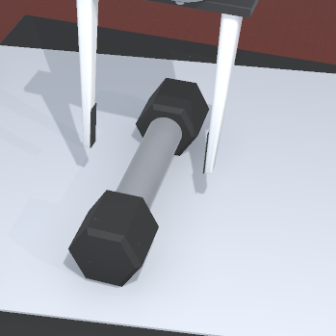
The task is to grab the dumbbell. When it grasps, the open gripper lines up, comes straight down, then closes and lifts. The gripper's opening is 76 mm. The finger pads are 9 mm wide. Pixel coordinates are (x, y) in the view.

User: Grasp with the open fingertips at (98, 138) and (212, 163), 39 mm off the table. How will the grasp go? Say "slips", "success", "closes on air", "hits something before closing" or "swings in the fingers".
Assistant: closes on air
